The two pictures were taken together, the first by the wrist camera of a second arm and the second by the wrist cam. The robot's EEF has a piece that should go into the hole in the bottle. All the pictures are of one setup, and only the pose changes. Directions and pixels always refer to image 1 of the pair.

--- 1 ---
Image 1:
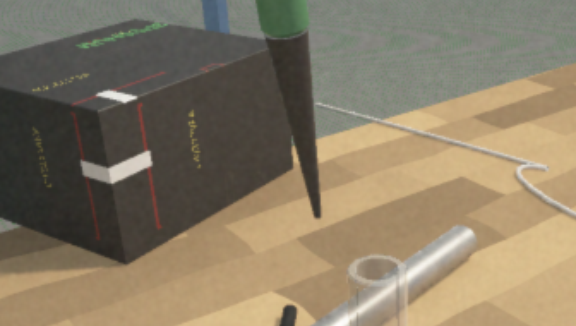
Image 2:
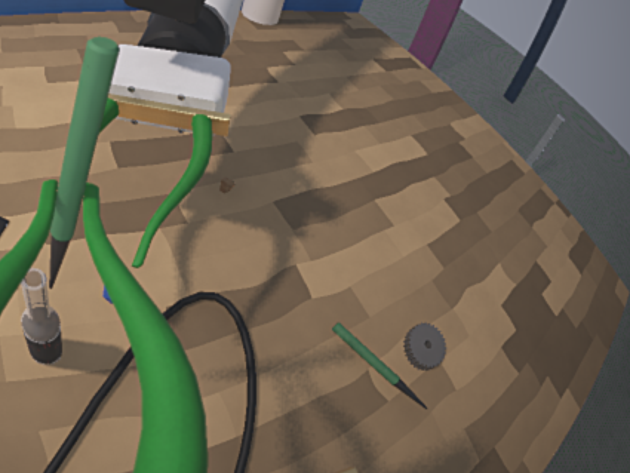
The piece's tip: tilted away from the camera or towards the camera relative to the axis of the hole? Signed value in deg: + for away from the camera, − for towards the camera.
7
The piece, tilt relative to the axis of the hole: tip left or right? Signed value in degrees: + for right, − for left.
5
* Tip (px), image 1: [317, 216]

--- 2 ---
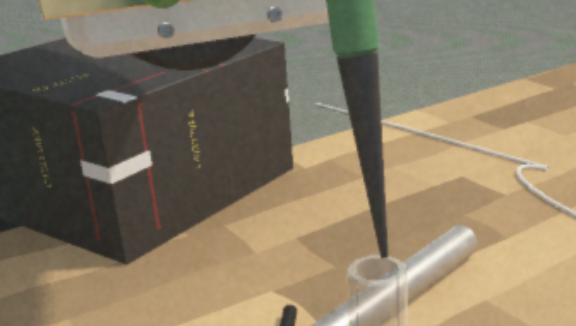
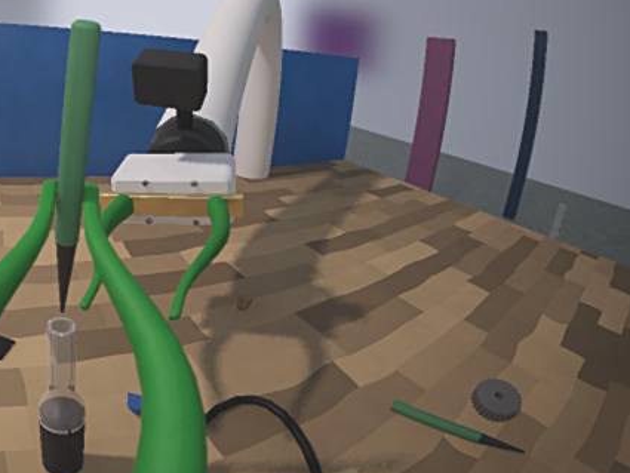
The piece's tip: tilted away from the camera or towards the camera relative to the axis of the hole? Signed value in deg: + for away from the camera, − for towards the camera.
-10
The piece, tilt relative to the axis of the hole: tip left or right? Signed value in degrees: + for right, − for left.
6
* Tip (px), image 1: [384, 257]
